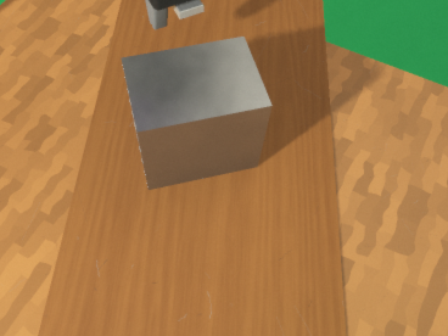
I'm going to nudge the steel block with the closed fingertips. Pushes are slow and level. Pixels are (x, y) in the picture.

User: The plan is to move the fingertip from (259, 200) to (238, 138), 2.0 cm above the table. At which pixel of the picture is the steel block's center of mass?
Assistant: (194, 116)

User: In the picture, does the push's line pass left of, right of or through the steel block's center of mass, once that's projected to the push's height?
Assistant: Right of it

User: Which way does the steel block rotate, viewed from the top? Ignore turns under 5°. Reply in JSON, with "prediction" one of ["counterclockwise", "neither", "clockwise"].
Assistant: {"prediction": "counterclockwise"}
